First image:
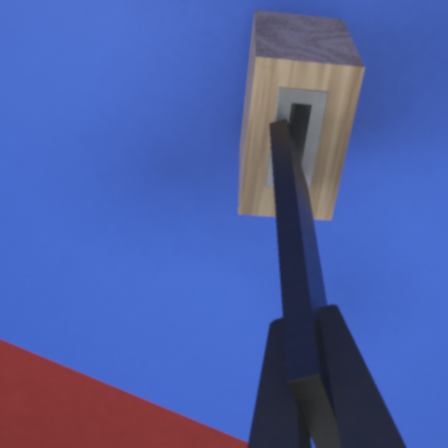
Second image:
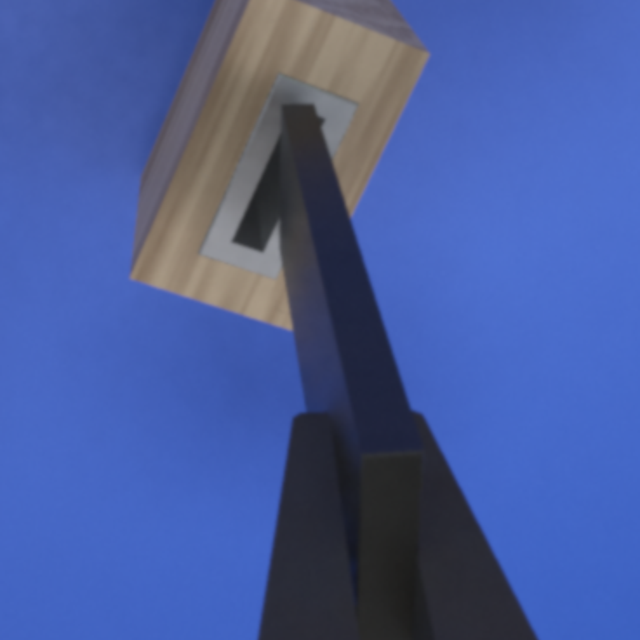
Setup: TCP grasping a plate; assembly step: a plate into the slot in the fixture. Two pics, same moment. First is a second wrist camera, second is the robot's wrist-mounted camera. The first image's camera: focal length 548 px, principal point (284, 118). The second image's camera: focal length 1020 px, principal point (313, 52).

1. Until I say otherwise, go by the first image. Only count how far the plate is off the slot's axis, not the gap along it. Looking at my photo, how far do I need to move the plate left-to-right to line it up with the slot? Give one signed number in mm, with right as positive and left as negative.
+2.7 mm

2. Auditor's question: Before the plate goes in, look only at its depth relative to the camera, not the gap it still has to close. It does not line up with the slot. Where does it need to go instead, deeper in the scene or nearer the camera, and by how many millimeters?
Nearer the camera, 2.9 mm

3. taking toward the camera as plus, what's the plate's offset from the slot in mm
-2.9 mm

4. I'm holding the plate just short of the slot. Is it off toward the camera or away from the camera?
It's off away from the camera.

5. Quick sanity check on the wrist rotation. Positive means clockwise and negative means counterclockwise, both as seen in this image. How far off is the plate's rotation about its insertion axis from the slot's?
-23°

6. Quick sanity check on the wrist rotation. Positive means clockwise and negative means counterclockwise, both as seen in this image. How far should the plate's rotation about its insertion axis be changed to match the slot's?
23°

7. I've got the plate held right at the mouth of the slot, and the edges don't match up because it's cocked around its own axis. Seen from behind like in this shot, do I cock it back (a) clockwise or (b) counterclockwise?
a
